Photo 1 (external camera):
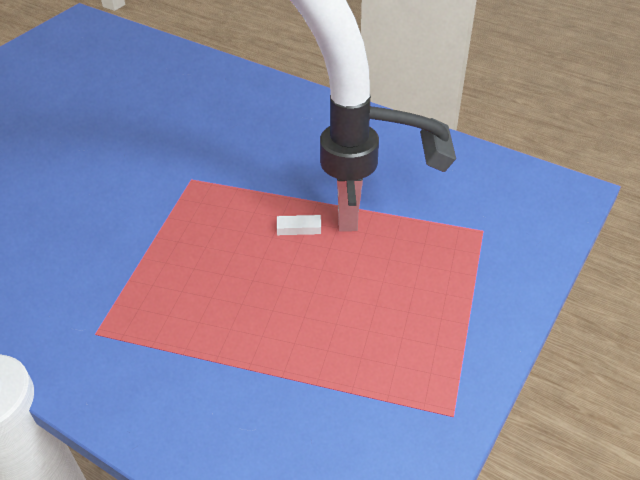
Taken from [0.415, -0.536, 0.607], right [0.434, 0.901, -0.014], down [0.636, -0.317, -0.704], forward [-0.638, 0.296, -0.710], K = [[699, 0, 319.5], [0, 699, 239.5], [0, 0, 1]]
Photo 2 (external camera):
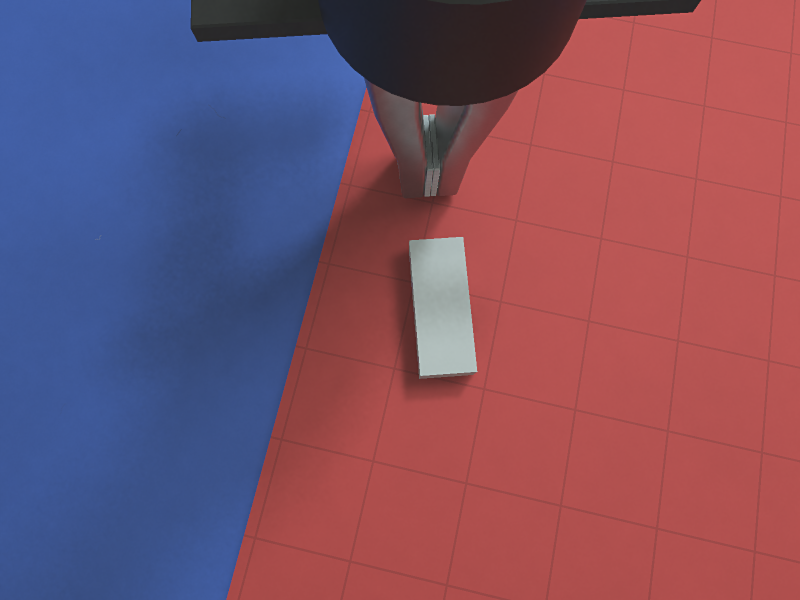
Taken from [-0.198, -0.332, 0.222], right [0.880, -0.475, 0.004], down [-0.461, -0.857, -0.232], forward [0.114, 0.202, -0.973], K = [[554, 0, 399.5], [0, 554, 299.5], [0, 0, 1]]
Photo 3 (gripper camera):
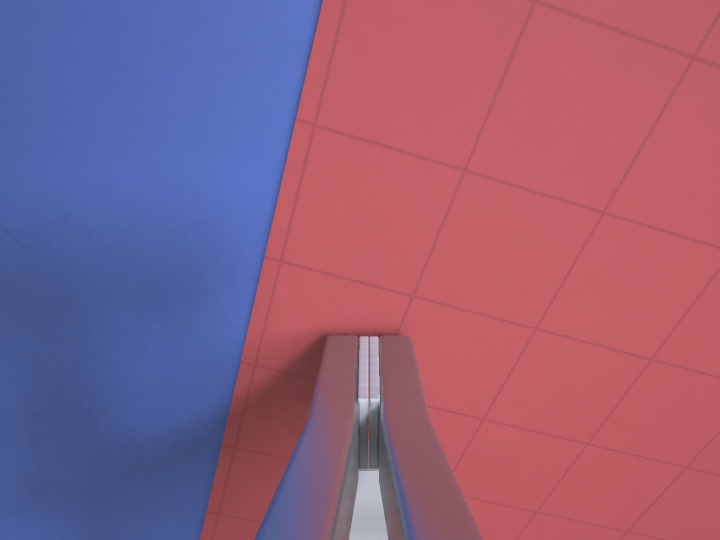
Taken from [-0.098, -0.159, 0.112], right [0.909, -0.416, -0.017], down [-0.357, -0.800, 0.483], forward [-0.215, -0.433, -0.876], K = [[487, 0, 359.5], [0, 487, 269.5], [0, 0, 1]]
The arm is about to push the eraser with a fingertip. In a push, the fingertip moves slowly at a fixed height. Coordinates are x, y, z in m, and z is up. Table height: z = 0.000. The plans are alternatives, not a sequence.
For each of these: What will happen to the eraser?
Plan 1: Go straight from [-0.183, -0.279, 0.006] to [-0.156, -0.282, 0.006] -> It slides, and turns clockwise by about 30° (seen from above).
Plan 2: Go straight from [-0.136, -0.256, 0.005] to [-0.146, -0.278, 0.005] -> It slides along with almost no turn.
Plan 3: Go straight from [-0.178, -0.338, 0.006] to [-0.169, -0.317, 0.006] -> It slides along with almost no turn.
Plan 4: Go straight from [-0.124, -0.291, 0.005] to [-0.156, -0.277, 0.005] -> It slides, and turns counterclockwise by about 45° (seen from above).
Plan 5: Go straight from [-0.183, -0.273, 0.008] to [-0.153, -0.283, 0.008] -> It slides, and turns clockwise by about 40° (seen from above).
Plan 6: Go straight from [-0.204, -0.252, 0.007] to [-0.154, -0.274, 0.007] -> It slides, and turns clockwise by about 30° (seen from above).
